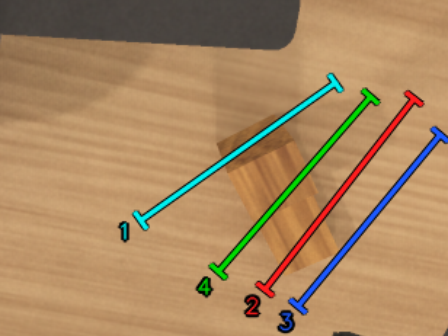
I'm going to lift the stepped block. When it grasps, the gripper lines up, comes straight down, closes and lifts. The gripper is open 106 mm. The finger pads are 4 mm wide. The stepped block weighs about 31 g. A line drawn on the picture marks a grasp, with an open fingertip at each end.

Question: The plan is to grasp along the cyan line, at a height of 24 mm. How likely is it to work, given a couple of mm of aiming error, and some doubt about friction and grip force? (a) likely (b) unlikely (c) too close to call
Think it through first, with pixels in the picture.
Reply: Open fingertips: (140, 220) and (335, 82)
Way in: clear.
The fingers overlap it by 15 mm from their tips.
Width at the pads: 29 mm
Once gripped, the pads press on it about 15° from head-on.
Weight: about 31 g
Center of mass: (274, 187), 29 mm horizontally from the middle of where it's gripped
The pads can hold that.
Answer: a
